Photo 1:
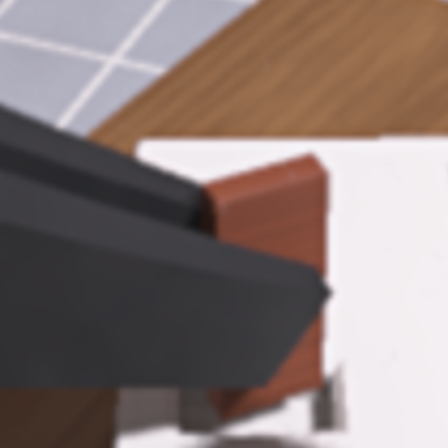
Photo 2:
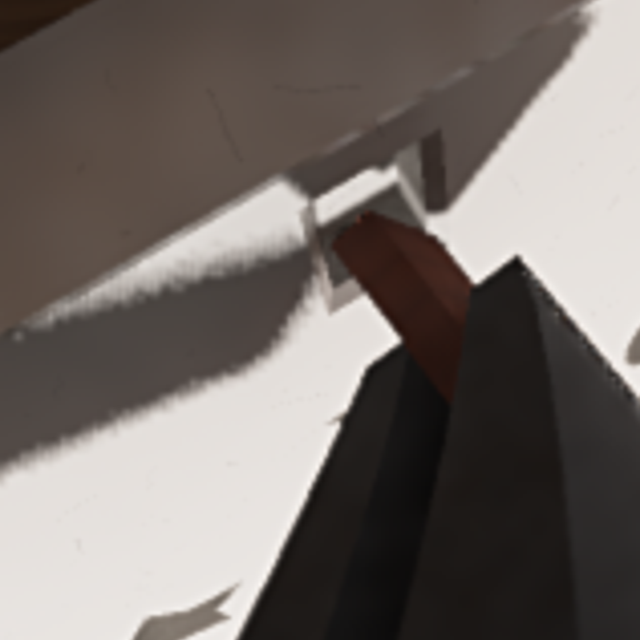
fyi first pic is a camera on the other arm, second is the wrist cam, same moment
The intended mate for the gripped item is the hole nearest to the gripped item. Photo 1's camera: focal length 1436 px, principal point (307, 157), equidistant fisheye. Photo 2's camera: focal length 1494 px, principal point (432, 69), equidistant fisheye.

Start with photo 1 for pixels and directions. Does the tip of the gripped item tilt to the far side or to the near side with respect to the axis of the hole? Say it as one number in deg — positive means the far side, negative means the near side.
-3.1
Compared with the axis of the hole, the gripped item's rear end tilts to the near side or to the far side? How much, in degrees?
Far side, 3.1°
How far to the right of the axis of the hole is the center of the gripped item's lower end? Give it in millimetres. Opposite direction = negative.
1.3
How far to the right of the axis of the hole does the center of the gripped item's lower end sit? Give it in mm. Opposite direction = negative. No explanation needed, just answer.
1.3
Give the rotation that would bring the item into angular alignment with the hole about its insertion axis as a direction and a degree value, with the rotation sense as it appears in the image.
clockwise 24.5 deg
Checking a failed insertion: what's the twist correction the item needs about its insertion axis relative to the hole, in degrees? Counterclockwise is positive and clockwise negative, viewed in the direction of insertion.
-24.5°
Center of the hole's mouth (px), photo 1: (256, 396)
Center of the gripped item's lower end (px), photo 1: (265, 394)
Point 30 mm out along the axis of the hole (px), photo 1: (256, 233)
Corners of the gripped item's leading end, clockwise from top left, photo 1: (207, 400), (307, 367), (323, 388), (222, 423)
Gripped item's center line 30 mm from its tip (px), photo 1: (265, 223)
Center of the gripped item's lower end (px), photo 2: (383, 238)
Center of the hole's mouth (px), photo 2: (380, 228)
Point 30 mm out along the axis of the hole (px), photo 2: (567, 496)
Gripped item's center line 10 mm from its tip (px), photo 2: (447, 320)
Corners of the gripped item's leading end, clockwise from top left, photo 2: (327, 244), (367, 207), (434, 232), (398, 266)
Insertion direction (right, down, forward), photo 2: [-0.54, -0.72, 0.44]
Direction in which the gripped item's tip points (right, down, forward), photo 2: [-0.58, -0.69, 0.43]
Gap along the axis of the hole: 0.4 mm
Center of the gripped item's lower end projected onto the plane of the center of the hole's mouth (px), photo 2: (381, 235)
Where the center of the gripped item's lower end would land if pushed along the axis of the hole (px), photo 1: (265, 396)
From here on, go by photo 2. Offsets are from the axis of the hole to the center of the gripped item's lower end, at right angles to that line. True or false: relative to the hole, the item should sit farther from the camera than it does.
False
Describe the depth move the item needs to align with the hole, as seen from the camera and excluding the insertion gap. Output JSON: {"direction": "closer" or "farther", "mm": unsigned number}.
{"direction": "closer", "mm": 1.3}
